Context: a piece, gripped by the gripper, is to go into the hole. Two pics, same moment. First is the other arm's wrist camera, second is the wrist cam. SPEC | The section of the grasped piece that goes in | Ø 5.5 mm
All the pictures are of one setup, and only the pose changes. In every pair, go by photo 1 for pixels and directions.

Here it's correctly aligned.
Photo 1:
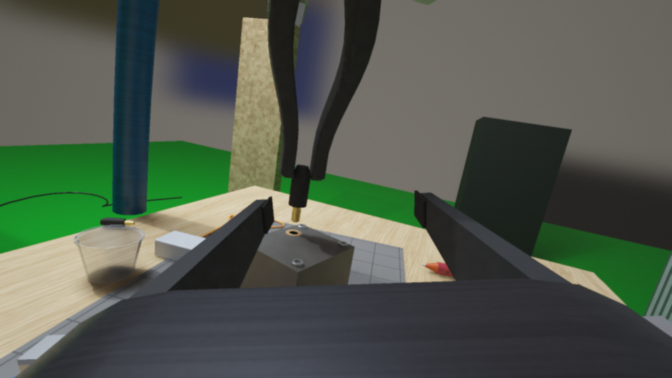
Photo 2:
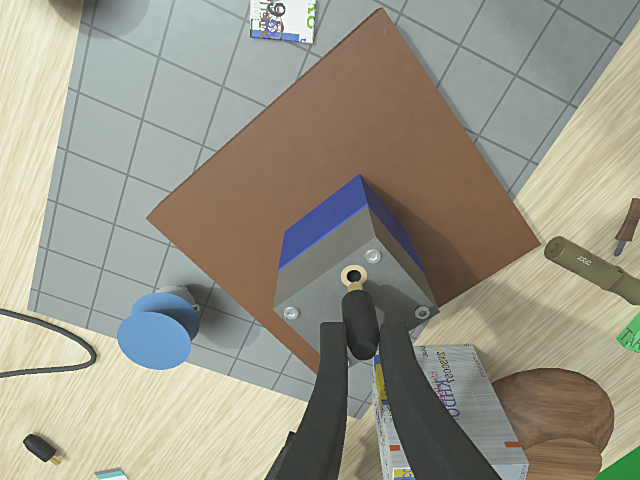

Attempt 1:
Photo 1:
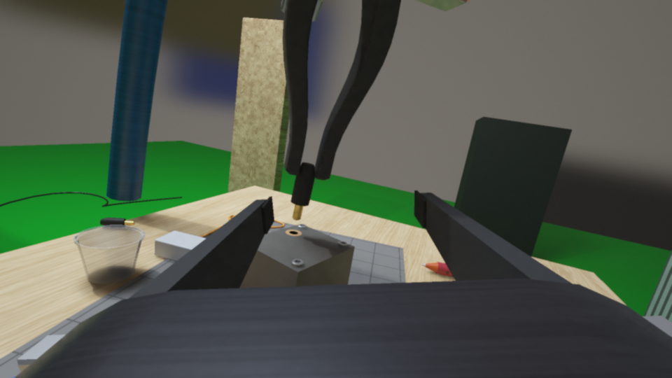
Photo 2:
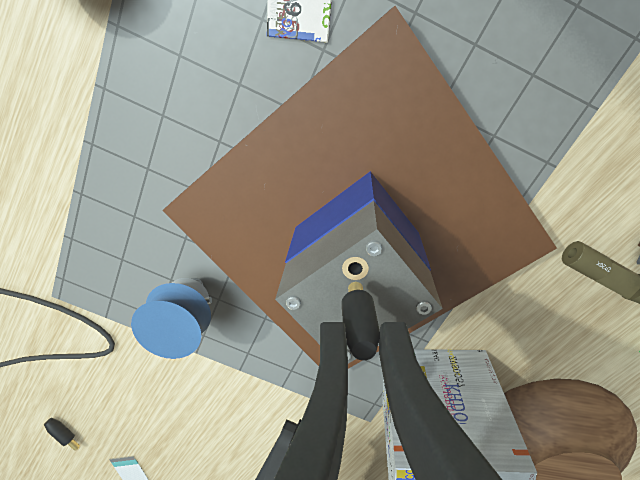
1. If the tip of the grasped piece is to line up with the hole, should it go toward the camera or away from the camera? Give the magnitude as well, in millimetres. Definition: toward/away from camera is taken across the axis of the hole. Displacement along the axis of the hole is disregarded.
Away, 2.3 mm
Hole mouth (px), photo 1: (293, 232)

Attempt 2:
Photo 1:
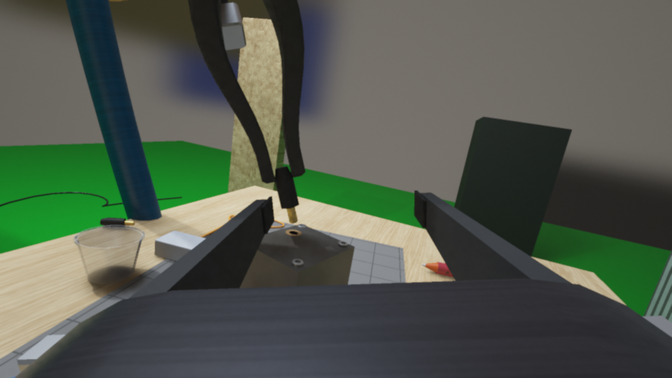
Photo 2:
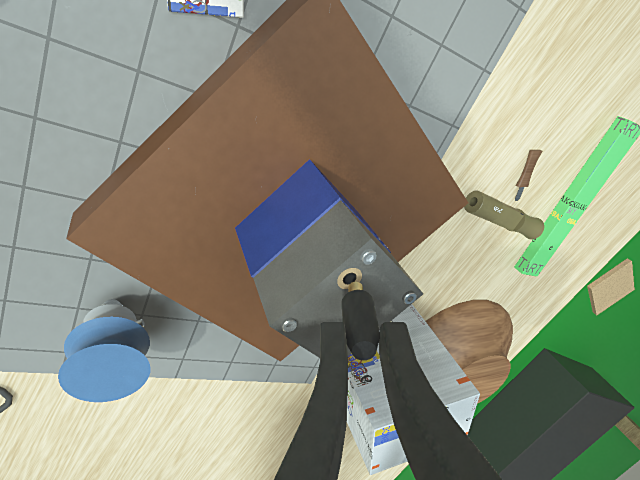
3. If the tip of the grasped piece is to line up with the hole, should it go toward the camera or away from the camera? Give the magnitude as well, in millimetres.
Toward, 1.1 mm
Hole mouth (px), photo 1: (293, 232)

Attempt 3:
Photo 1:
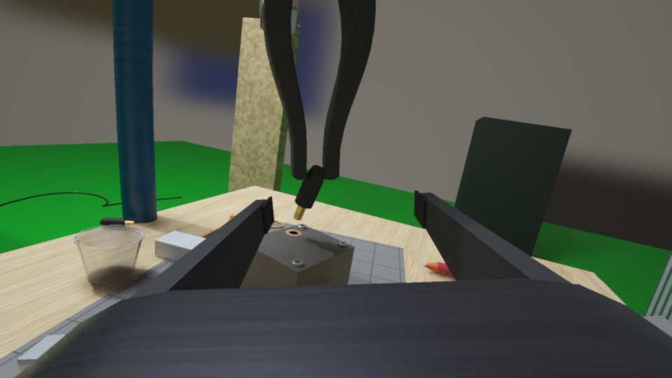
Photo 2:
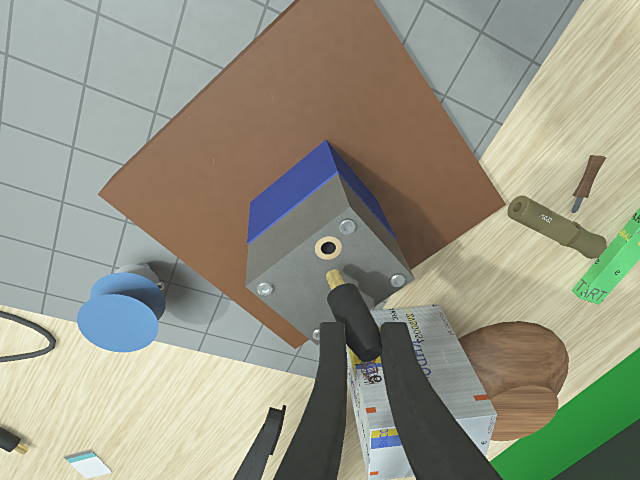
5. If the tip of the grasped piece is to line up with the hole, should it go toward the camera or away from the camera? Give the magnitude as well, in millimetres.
Away, 4.0 mm
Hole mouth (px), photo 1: (293, 232)

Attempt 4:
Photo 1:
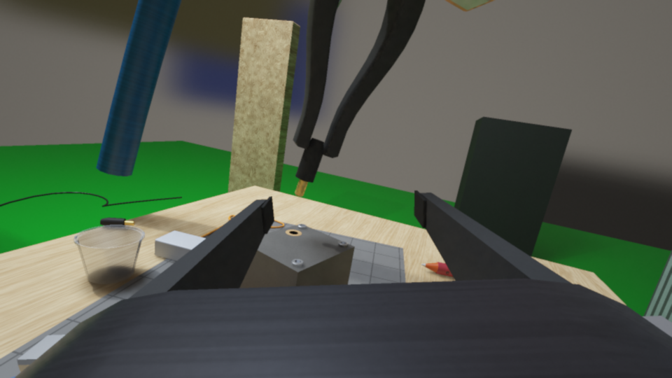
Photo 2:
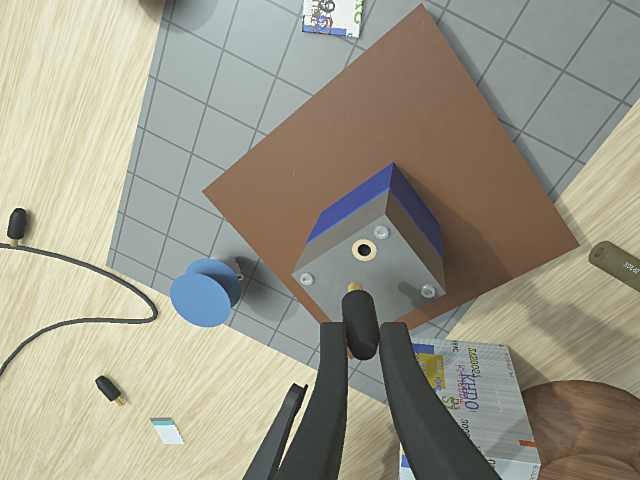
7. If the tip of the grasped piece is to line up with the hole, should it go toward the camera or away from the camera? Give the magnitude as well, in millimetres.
Away, 2.6 mm
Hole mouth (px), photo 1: (293, 232)

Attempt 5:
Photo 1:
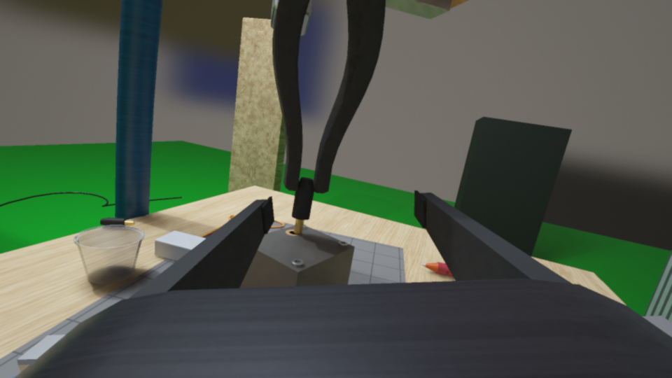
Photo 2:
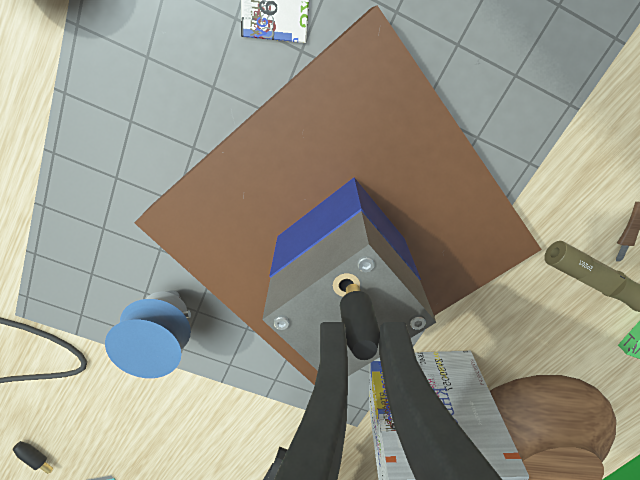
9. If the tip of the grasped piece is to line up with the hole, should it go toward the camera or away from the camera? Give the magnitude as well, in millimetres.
Away, 1.0 mm
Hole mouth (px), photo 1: (293, 232)
